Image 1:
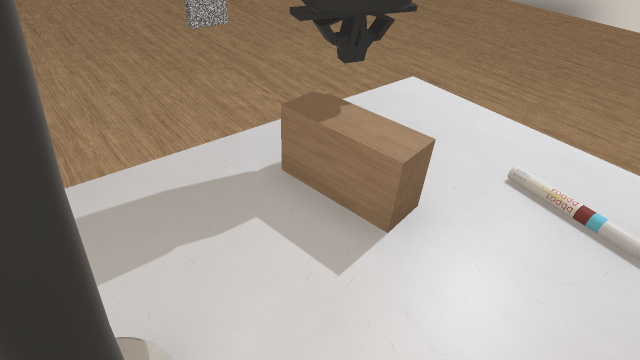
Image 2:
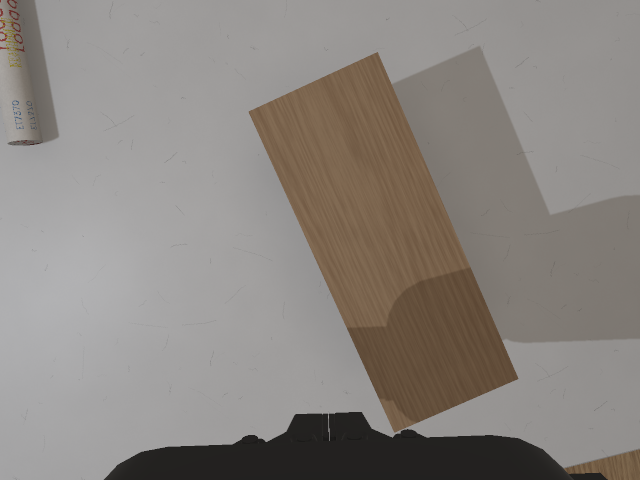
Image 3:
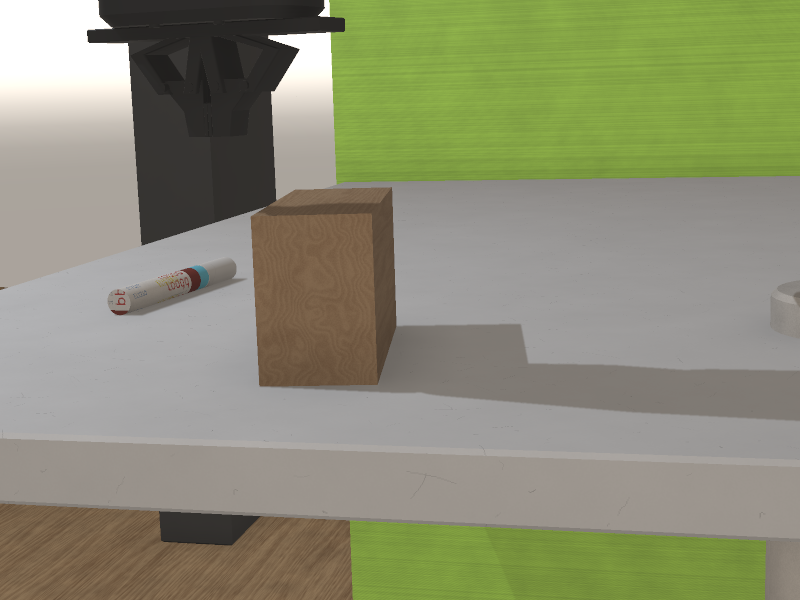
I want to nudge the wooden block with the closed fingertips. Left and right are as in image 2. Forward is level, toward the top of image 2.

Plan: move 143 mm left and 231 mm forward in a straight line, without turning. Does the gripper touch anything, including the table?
No
